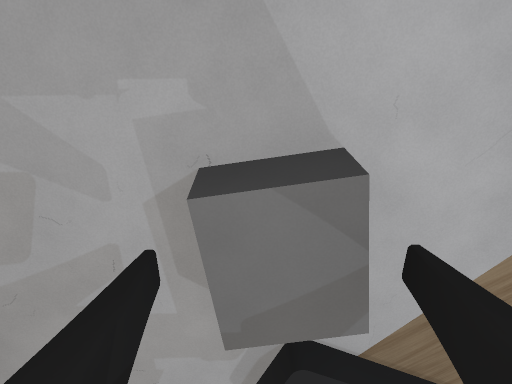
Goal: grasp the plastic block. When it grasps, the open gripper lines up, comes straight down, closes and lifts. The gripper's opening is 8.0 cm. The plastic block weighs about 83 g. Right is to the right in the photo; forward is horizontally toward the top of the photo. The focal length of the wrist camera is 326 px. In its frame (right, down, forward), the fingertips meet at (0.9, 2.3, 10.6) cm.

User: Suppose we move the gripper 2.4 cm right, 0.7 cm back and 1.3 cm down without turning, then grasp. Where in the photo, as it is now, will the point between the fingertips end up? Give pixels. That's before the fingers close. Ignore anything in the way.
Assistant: (344, 257)

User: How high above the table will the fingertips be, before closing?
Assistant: 1.5 cm

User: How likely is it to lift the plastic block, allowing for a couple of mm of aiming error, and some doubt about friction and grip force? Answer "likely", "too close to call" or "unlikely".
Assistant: unlikely
